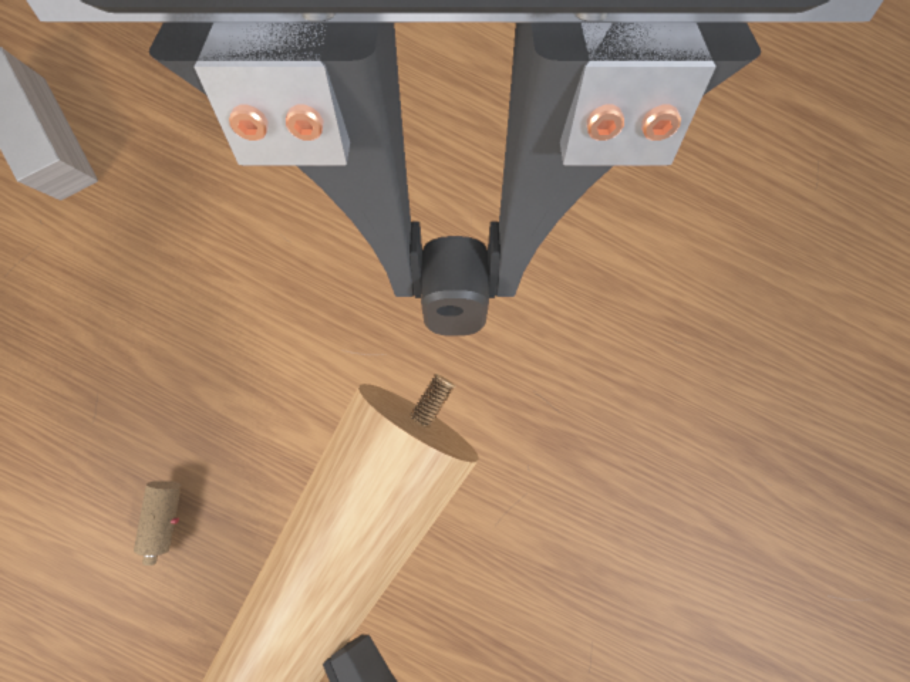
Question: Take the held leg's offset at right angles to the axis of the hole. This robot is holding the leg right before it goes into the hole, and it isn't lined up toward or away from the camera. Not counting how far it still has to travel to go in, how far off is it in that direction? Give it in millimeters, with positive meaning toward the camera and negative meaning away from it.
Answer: +1.9 mm
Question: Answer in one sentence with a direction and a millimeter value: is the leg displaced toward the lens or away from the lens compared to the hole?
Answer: It is displaced 1.9 mm toward the lens.
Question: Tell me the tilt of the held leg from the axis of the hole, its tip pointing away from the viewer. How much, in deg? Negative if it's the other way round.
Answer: -23
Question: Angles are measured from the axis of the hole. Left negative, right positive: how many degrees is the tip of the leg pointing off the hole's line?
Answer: 31°
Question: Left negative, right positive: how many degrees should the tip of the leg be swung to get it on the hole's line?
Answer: -31°
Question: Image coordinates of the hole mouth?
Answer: (449, 311)
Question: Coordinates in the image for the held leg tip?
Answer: (445, 379)
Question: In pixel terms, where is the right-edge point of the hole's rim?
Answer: (463, 311)
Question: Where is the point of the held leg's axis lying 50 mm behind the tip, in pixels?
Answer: (335, 557)
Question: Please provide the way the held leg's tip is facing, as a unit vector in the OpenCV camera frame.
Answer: [0.53, -0.85, -0.04]
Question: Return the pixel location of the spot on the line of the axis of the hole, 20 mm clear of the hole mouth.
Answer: (449, 389)
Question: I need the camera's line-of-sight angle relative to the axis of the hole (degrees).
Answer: 67 degrees
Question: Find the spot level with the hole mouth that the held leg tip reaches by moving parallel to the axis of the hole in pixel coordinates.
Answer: (445, 308)
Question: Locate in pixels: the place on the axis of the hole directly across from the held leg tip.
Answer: (449, 381)
